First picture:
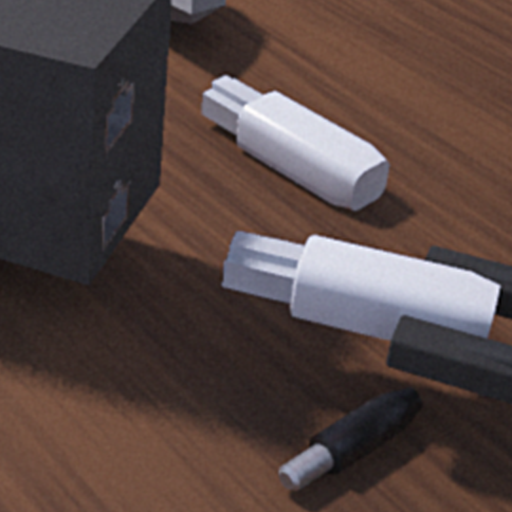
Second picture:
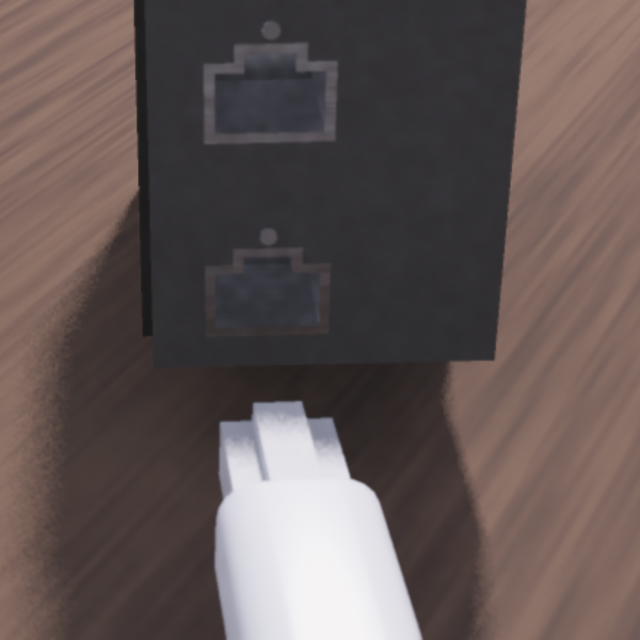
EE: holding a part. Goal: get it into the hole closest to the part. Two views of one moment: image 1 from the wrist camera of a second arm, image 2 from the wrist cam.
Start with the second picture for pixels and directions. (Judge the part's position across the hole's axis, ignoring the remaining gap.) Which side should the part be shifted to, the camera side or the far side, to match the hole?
The camera side, 1.4 mm.
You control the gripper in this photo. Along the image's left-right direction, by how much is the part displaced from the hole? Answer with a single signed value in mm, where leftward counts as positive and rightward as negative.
+1.3 mm
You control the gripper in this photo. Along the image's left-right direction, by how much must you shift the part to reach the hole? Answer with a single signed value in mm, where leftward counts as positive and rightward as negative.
-1.3 mm
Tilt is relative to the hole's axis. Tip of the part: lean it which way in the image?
Right
